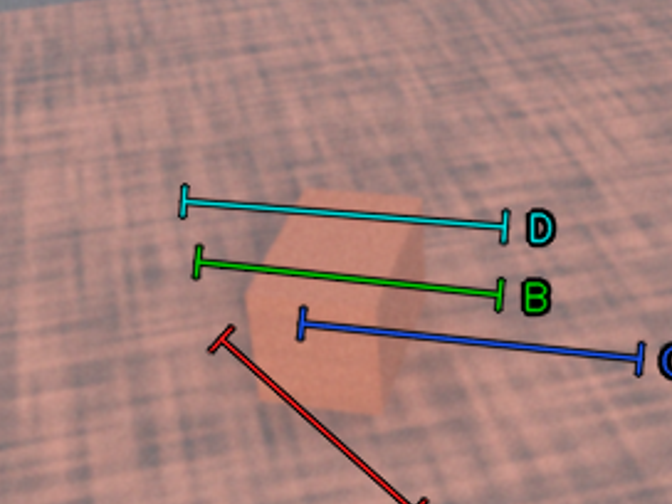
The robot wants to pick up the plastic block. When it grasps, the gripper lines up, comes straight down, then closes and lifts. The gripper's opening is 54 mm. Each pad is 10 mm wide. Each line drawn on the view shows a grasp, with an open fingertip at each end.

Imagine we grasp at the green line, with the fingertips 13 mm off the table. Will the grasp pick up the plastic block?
Yes.
